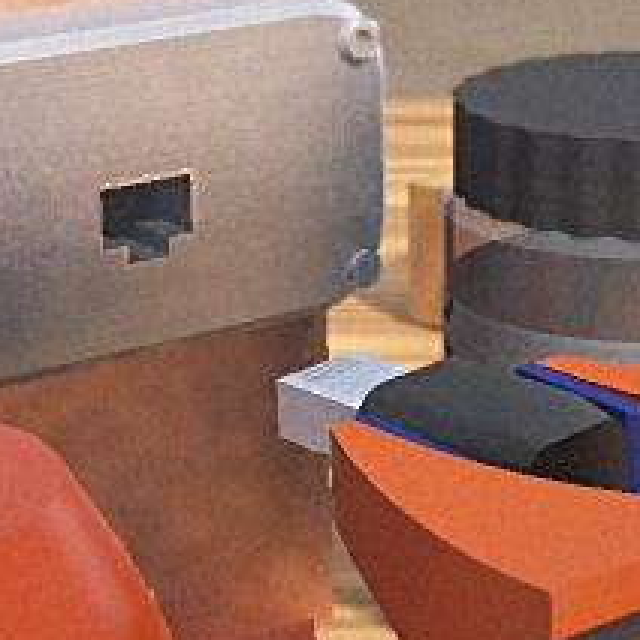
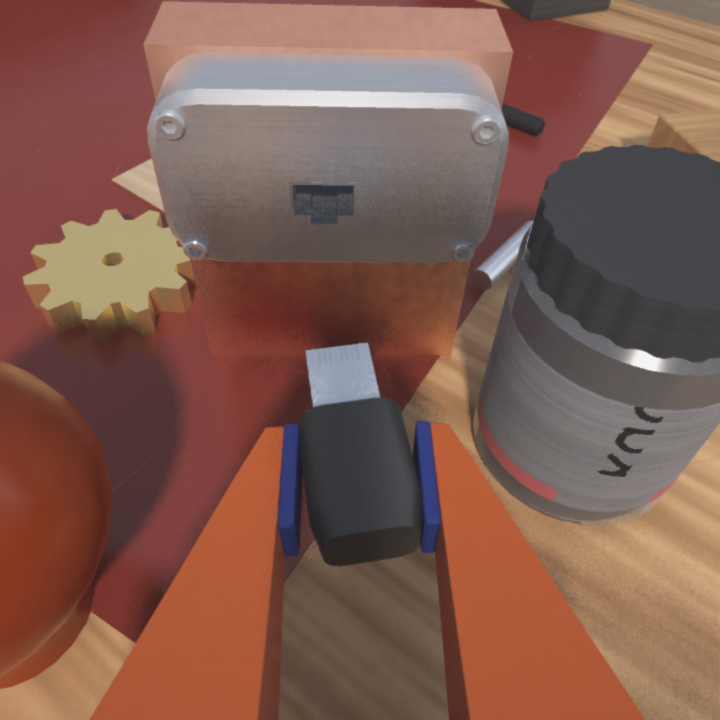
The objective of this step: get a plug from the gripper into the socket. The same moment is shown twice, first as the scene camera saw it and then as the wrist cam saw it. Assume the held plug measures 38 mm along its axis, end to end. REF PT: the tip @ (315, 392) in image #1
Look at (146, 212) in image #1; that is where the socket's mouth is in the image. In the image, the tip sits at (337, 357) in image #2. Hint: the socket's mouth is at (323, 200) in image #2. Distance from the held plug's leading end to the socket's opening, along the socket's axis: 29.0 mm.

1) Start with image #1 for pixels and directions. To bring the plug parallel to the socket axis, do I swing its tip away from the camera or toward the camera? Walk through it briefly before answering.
Tip at (315, 392)
30 mm back along its center line: (517, 463)
If it were straight, that would be at (487, 468)
The difference has a component of 27.9 px away from the camera
At about 7.22 px/mm, that's 27.9 / 7.22 = 3.9 mm
Its rear end leans asin(3.9 / 30) = 7° that way, so its tip points toward the camera
So: Away
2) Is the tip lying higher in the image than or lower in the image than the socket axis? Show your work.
Tip at (315, 392), socket at (146, 212)
Gap along the axis ≈ 29.0 mm
Pushed straight in, it lands at (172, 328)
Its miss has a component of 97.7 px down in the image
Scale that way ≈ 8.62 px/mm
Offset = 97.7 / 8.62 = 11.3 mm
So: Lower
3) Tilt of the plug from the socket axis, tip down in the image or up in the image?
Down
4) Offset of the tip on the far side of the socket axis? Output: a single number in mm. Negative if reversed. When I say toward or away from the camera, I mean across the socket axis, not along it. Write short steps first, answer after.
Image #1: tip at (315, 392), socket at (146, 212)
Image #2: tip at (337, 357), socket at (323, 200)
Let g be the gap along the axis, d the offset away from image #1's camera, and s the offset downward in image #1
s ≈ 11.3 mm
In image #1 it looks 24.2 mm out along the axis: 0.57 g + 0.82 d - 0.03 s = 24.2
In image #2 it looks 3.4 mm across the axis (right is positive): 0.88 d - 0.47 s = 3.4
Solving: g = 28.8 mm, d = 9.9 mm
So: +9.9
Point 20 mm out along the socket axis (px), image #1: (243, 250)
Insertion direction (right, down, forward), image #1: [-0.60, -0.23, 0.77]
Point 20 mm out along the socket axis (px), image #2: (321, 266)
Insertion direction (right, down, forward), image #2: [-0.02, -0.75, 0.66]
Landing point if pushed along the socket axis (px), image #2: (337, 257)
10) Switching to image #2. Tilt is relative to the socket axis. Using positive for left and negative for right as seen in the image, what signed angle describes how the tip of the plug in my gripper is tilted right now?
8°
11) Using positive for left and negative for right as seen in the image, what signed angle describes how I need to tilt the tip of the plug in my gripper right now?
-8°
